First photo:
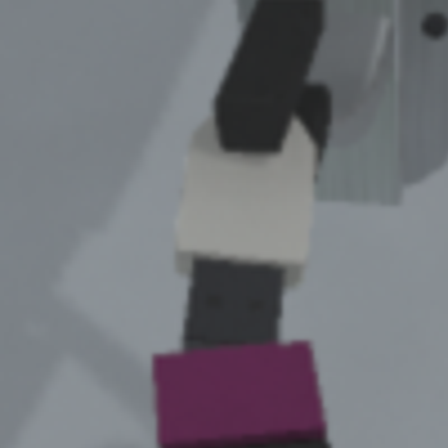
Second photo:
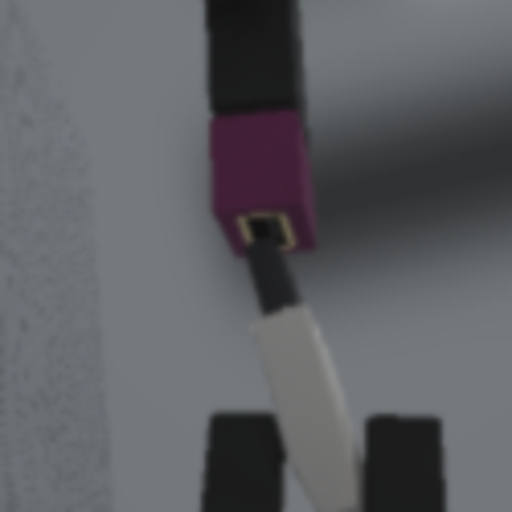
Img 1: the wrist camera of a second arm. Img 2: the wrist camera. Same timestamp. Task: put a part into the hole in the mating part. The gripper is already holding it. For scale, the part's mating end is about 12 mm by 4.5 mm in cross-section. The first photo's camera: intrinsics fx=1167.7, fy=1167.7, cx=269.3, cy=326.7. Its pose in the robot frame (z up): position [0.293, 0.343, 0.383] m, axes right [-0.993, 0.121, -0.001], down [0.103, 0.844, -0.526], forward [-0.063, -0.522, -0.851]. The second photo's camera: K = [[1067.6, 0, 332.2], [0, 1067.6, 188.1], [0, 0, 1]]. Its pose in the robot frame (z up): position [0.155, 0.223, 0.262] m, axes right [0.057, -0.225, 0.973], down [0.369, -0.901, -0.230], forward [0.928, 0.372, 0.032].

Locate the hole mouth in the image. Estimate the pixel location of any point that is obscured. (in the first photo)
(232, 377)
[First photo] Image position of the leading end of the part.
(229, 351)
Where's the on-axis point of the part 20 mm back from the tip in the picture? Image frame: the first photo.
(245, 218)
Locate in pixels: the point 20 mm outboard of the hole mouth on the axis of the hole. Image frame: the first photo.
(218, 260)
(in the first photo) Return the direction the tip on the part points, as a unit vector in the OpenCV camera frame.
[-0.09, 0.88, -0.46]
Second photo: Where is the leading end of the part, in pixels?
(269, 260)
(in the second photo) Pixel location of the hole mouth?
(267, 232)
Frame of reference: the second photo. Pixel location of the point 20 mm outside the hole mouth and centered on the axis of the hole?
(275, 380)
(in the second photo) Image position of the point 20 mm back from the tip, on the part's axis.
(308, 395)
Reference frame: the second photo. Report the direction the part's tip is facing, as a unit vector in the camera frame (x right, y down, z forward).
[-0.28, -0.79, 0.55]
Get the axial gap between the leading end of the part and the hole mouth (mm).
4
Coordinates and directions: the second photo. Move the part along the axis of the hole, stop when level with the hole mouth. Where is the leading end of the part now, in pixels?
(267, 232)
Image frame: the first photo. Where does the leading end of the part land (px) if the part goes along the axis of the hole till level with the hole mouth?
(232, 377)
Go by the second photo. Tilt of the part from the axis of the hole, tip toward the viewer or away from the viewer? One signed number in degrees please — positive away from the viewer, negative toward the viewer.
13
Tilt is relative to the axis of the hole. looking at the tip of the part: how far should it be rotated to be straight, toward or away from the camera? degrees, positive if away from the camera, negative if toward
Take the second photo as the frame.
-13°
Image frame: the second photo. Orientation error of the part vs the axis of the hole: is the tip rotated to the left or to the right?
left
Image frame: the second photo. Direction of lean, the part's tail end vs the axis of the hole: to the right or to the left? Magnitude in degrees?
11° right
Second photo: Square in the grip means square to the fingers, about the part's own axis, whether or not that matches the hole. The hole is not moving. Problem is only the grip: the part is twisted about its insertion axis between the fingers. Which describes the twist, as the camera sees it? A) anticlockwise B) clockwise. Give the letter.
A
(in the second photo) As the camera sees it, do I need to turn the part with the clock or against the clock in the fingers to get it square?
with
